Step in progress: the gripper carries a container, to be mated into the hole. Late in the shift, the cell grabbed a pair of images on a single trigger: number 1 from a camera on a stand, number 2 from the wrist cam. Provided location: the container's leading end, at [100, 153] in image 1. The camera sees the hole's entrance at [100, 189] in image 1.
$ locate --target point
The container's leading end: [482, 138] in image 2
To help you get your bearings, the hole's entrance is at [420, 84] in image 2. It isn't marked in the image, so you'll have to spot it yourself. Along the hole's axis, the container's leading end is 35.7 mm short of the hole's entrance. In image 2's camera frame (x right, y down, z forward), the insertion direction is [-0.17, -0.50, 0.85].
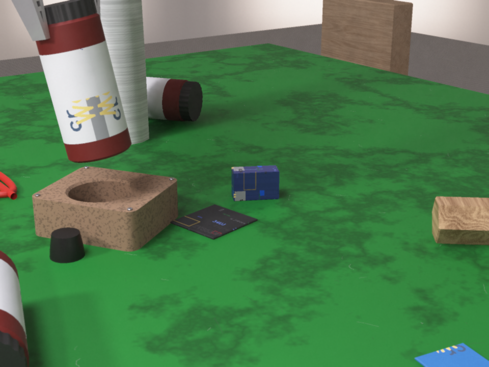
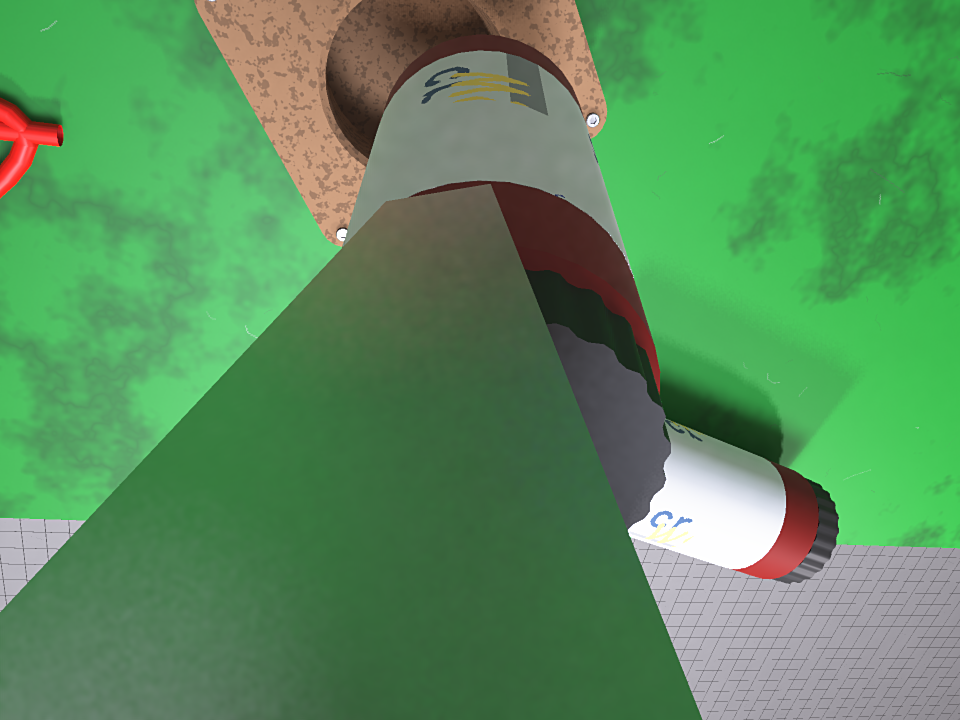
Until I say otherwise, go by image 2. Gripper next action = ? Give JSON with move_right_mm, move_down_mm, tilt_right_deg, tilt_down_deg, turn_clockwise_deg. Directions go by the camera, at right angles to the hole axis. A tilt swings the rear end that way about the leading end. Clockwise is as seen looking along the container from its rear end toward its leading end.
{"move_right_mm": -11.9, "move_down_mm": -6.6, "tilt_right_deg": 10, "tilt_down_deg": -6, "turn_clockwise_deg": 0}
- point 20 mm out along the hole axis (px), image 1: [99, 166]
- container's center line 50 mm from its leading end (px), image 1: [84, 91]
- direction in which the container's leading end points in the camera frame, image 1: [0.19, 0.93, 0.30]
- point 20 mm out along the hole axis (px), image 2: [427, 99]
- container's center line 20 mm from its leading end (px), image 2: [482, 169]
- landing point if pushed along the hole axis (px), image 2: [461, 107]
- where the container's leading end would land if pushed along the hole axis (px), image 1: [103, 195]
